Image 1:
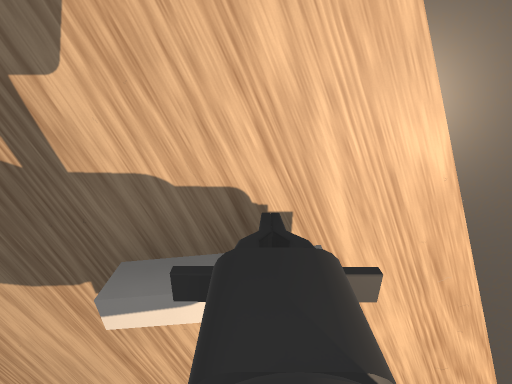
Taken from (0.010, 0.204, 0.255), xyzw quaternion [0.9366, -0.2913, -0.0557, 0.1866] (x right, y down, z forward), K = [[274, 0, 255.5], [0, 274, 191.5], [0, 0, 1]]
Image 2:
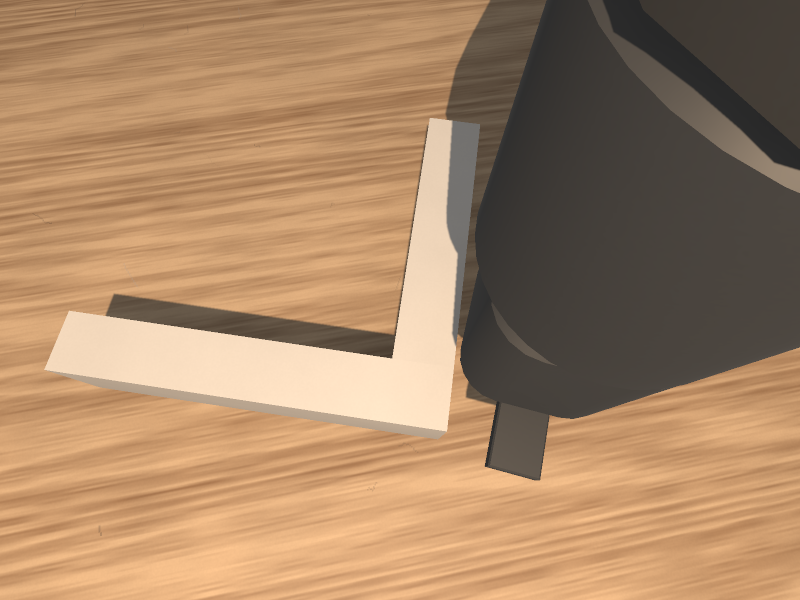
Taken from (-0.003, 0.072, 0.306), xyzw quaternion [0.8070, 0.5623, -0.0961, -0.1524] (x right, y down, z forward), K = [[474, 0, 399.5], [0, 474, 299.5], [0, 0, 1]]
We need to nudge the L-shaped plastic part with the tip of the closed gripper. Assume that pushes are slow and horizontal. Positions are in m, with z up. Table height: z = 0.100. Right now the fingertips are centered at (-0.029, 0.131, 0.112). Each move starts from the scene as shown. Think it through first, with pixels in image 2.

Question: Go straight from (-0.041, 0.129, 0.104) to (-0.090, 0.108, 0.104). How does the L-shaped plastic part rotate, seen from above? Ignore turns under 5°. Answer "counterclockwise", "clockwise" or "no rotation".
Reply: Center of mass: (343, 318)
Path: (483, 345) to (401, 265)
Looking along the push, its line passes 0.039 m right of the center of mass.
Pushing on the right turns it counterclockwise.
Answer: counterclockwise

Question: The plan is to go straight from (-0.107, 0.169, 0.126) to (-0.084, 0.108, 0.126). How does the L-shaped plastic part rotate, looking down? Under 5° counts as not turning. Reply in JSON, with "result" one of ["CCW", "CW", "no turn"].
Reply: Center of mass: (343, 318)
Path: (513, 171) to (407, 256)
Looking along the push, its line passes 0.001 m right of the center of mass.
The fingertip meets that side 50° from head-on, so it slides along it, and the force ends up right of the center of mass.
That turns it counterclockwise.
Answer: {"result": "CCW"}

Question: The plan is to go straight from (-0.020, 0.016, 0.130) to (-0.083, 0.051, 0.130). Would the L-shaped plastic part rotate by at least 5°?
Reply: Center of mass: (343, 318)
Path: (222, 491) to (273, 297)
Looking along the push, its line passes 0.027 m left of the center of mass.
Pushing on the left turns it clockwise.
Answer: Yes

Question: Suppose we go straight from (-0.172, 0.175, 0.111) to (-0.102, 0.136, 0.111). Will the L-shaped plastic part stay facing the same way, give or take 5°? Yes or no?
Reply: Center of mass: (343, 318)
Path: (465, 88) to (449, 218)
Looking along the push, its line passes 0.039 m left of the center of mass.
Pushing on the left turns it clockwise.
Answer: No

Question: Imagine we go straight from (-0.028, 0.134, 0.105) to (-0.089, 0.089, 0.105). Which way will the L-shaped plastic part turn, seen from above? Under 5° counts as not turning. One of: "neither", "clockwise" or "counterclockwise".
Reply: Center of mass: (343, 318)
Path: (507, 368) to (363, 278)
Looking along the push, its line passes 0.024 m right of the center of mass.
Pushing on the right turns it counterclockwise.
Answer: counterclockwise

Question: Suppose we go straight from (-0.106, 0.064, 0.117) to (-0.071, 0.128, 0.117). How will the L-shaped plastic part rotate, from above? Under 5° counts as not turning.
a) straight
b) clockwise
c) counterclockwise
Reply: Center of mass: (343, 318)
Path: (297, 253) to (459, 276)
Looking along the push, its line passes 0.027 m left of the center of mass.
Pushing on the left turns it clockwise.
Answer: b

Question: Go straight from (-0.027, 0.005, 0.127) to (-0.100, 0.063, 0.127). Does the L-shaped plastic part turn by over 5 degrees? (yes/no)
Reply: Center of mass: (343, 318)
Path: (191, 482) to (292, 256)
Looking along the push, its line passes 0.028 m left of the center of mass.
Pushing on the left turns it clockwise.
Answer: yes

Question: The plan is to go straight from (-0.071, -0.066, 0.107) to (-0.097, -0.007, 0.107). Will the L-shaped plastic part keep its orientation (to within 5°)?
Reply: Center of mass: (343, 318)
Path: (10, 439) to (148, 332)
Looking along the push, its line passes 0.057 m left of the center of mass.
Pushing on the left turns it clockwise.
Answer: No.
